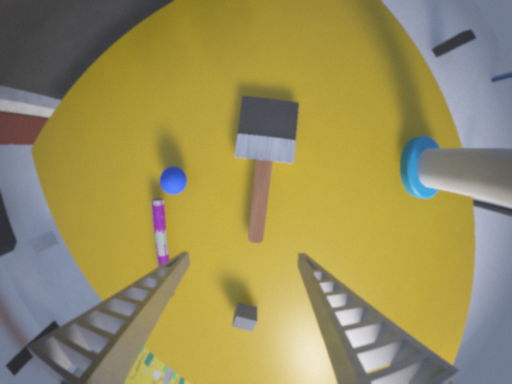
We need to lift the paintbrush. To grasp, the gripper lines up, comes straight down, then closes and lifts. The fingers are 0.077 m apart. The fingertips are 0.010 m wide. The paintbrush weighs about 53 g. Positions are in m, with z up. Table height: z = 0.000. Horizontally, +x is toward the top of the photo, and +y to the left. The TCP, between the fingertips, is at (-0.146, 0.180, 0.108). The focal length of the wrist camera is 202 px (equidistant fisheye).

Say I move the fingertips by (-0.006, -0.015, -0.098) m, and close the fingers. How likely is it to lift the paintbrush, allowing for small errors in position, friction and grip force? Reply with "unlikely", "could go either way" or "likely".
could go either way
